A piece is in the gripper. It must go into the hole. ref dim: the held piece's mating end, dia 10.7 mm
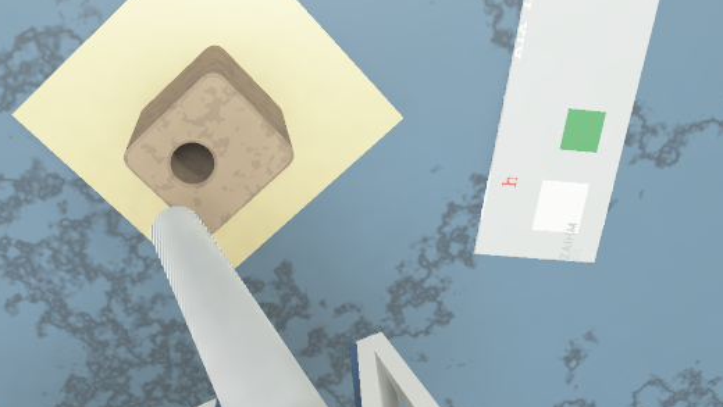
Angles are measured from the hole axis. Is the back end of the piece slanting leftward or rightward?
It slants rightward.
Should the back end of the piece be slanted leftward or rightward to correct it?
It should be slanted leftward.
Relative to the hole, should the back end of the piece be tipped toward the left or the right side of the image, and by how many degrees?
Toward the left side, 10 degrees
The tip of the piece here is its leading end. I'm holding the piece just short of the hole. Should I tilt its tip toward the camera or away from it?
Toward the camera.
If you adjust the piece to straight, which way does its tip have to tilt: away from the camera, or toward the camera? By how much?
Toward the camera, 8 degrees
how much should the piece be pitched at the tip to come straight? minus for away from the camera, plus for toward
+8°
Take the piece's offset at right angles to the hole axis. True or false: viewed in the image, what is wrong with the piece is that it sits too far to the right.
False
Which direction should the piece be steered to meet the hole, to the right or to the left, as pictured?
It should be steered to the right.
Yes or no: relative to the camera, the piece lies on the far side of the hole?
No
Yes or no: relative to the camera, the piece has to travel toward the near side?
No
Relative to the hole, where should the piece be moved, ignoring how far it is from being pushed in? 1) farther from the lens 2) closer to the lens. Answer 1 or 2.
1
